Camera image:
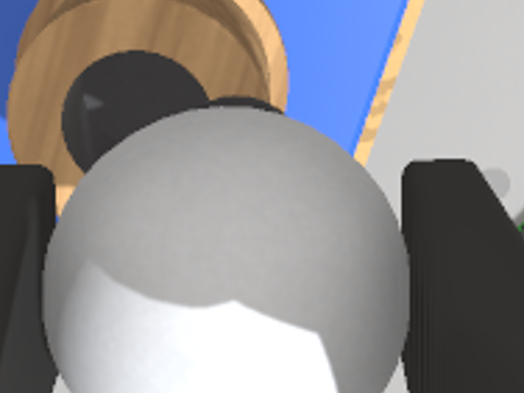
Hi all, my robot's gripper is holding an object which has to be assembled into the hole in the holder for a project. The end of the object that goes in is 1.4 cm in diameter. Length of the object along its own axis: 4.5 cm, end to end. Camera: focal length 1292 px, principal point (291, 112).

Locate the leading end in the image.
(237, 159)
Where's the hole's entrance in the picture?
(137, 124)
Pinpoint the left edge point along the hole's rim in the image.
(62, 108)
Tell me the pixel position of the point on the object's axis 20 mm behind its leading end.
(232, 236)
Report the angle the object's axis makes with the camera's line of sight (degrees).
18.9
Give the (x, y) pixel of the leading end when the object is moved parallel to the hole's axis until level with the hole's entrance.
(237, 155)
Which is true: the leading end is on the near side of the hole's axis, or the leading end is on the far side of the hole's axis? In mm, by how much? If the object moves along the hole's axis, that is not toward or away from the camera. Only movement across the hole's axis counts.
1.0 mm to the far side
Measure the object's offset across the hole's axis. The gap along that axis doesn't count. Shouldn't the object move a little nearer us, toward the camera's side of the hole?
Yes
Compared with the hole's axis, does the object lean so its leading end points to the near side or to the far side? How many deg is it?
0.5° to the far side
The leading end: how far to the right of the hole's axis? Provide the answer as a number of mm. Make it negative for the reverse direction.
10.4
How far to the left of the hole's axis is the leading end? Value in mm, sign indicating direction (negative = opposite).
-10.4
